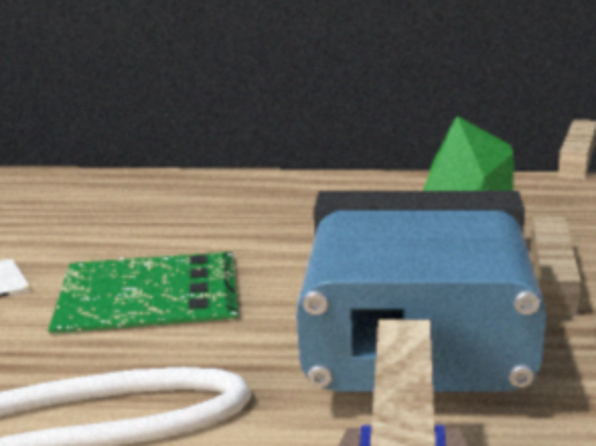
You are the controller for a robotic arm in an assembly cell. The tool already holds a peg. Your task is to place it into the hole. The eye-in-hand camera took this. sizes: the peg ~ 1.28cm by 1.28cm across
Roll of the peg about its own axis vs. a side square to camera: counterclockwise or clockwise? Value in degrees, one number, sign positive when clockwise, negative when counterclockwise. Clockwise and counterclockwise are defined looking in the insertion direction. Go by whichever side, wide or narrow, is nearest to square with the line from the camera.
-1

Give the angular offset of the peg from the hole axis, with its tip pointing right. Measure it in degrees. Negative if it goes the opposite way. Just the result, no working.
0

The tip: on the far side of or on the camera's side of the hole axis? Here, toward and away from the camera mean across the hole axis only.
Camera's side

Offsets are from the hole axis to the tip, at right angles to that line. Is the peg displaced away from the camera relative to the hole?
No

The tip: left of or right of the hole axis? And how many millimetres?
Right, 7 mm

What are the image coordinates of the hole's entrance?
(377, 333)

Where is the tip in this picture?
(404, 343)

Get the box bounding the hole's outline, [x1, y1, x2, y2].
[350, 309, 404, 356]

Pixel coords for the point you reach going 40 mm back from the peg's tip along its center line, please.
(403, 424)

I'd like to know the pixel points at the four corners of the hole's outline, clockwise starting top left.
(350, 309), (403, 309), (404, 356), (352, 356)

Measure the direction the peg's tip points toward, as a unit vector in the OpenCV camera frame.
[0.00, -0.53, 0.85]

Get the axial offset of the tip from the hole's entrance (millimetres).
8 mm

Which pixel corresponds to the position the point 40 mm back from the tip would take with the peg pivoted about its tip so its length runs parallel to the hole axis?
(403, 424)

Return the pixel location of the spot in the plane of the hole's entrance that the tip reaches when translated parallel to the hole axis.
(404, 330)
